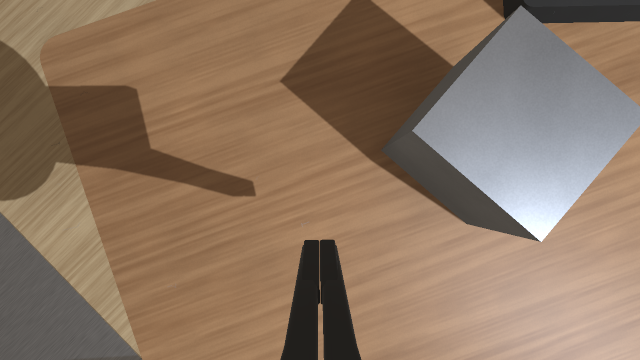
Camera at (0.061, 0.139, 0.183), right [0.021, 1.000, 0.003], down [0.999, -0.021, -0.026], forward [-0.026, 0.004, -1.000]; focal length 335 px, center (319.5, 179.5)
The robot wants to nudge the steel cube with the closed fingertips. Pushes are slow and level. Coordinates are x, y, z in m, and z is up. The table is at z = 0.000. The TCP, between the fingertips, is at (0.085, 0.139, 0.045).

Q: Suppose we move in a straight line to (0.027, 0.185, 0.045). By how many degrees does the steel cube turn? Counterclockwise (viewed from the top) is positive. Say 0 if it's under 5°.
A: -21

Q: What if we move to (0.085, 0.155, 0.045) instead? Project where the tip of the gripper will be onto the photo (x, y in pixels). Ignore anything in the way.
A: (358, 246)

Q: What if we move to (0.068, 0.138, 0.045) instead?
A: (316, 206)
